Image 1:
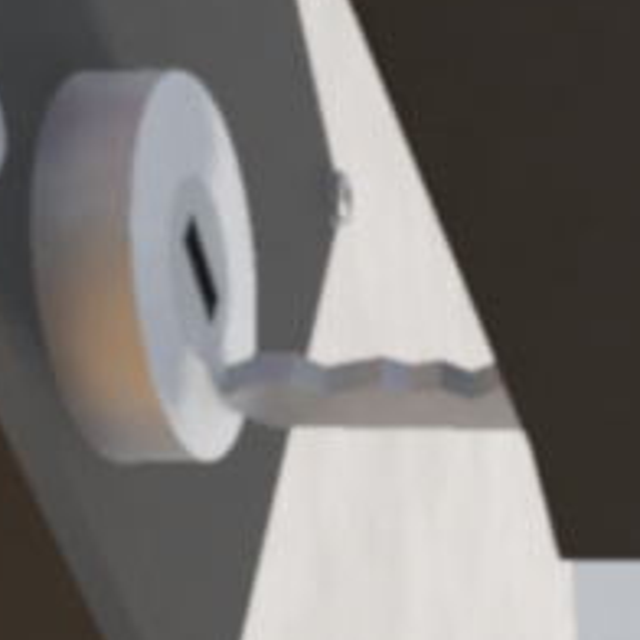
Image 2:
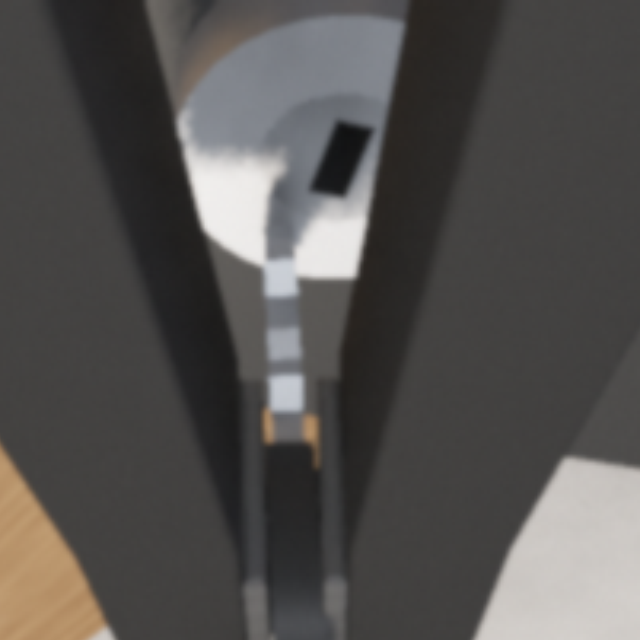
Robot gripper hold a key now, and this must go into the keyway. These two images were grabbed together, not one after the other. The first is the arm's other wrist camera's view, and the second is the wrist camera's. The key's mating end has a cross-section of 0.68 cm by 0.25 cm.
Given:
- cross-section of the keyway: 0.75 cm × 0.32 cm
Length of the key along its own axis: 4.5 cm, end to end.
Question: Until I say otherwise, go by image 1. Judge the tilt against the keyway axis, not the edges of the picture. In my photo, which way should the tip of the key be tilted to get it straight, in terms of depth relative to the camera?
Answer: Away from the camera
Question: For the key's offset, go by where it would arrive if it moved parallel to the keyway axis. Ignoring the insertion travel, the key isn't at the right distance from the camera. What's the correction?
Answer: Bring it closer to the camera.
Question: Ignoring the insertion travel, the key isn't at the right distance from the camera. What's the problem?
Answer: It's too far from the camera.
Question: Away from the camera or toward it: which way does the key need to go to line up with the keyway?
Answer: toward
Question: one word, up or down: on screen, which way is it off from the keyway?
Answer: down
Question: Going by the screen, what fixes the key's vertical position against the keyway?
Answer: Bring it higher
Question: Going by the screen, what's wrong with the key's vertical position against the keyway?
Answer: It's low
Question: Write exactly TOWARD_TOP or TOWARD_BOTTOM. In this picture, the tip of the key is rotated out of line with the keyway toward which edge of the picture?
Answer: TOWARD_TOP
